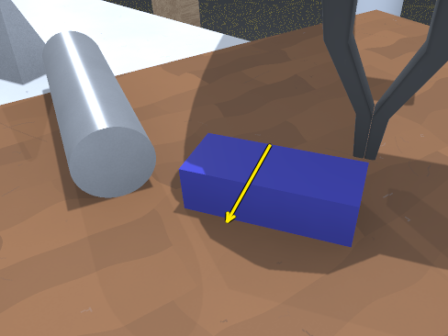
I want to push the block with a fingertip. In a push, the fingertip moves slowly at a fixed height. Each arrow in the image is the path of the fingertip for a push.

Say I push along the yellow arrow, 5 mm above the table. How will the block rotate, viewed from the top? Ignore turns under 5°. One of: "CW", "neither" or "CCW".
CCW
